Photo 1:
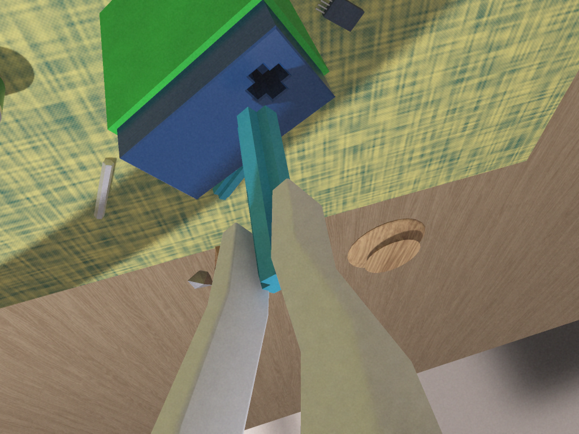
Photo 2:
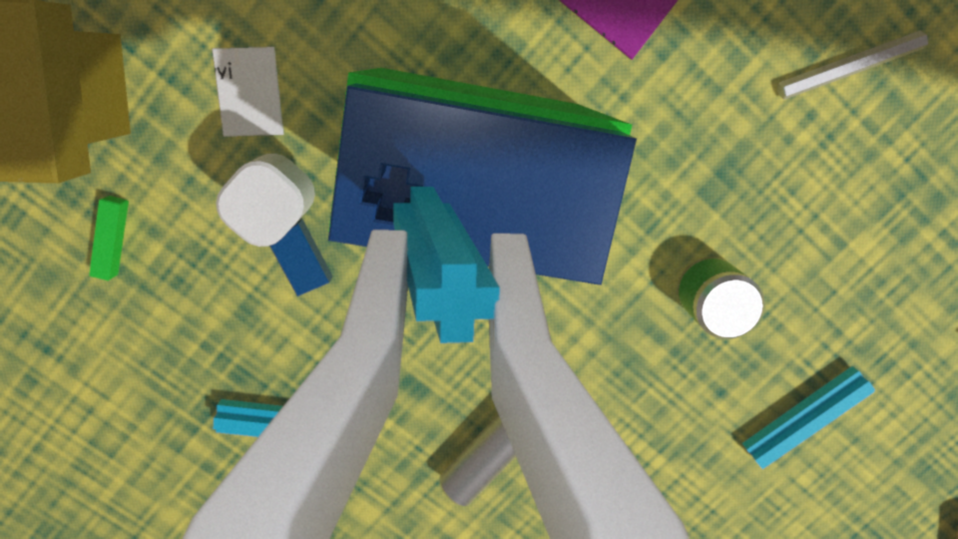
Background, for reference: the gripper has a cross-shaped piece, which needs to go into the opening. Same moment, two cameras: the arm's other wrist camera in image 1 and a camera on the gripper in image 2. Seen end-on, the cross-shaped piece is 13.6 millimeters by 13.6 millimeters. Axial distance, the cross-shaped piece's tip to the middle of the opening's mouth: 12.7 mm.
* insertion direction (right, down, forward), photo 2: [-0.03, -0.28, 0.96]
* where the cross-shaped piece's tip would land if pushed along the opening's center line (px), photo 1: (248, 97)
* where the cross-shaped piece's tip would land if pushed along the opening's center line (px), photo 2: (423, 203)
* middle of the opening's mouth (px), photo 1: (268, 83)
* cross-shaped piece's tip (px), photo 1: (256, 120)
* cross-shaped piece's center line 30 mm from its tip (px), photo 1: (269, 191)
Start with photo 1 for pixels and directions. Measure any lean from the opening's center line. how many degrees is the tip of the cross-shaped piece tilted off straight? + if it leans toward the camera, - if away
+3°
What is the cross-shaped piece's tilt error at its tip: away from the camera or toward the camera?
The tip is off by 3° toward the camera.
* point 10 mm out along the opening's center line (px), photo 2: (387, 202)
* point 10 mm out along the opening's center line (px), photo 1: (275, 101)
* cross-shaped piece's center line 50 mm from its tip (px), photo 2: (449, 282)
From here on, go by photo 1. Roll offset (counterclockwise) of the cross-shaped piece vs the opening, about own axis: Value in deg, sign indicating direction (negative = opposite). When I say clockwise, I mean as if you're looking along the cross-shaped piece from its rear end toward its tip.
+8
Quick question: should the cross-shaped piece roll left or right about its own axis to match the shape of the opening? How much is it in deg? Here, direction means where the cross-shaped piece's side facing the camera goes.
right, 8 deg
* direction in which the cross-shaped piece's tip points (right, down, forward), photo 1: [-0.17, -0.85, 0.50]
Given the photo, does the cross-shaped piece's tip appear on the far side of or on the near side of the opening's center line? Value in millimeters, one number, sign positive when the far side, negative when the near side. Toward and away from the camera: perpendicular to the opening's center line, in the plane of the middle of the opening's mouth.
+2.4
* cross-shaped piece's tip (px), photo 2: (421, 214)
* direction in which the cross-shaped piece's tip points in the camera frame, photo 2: [-0.17, -0.30, 0.94]
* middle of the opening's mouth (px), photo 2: (390, 194)
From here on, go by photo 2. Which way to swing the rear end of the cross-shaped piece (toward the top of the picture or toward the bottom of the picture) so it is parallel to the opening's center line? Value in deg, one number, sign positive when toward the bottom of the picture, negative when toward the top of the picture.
-1
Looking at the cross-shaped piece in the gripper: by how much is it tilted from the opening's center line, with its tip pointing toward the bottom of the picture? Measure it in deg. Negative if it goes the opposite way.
-1
